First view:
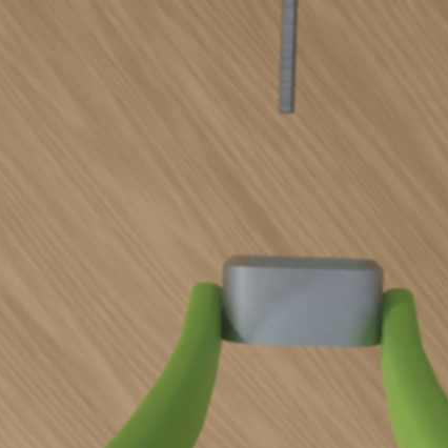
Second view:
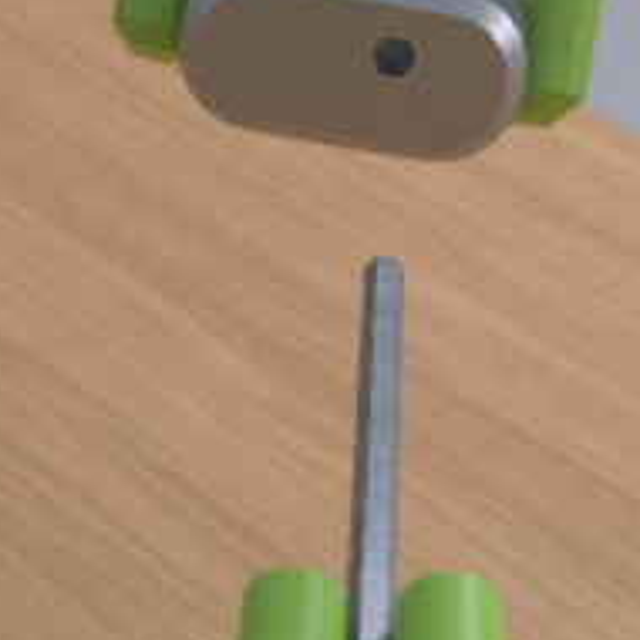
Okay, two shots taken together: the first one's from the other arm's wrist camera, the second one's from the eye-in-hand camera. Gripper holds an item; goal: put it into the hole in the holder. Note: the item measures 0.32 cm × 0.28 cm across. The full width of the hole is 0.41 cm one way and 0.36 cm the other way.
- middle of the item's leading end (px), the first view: x=286, y=113
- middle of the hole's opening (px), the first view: x=285, y=257
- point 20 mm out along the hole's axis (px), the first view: x=288, y=151
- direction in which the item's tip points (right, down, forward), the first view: [-0.03, 1.00, 0.07]
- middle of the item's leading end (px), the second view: x=384, y=270
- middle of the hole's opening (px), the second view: x=393, y=57
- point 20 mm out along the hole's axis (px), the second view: x=390, y=151
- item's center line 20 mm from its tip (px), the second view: x=379, y=394
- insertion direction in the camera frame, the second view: [0.05, -0.56, 0.83]
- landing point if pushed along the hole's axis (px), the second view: x=389, y=127
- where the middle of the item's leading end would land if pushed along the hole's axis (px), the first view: x=282, y=256
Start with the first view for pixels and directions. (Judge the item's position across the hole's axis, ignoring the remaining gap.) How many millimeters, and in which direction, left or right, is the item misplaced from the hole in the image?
1 mm, left
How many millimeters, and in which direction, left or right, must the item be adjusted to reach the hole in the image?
1 mm, right
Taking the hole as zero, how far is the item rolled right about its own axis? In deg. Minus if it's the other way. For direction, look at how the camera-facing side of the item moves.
0
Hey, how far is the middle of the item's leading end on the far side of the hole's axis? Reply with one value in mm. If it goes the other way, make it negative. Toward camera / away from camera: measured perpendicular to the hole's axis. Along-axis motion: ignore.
7
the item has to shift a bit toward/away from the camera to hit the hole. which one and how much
toward, 7 mm
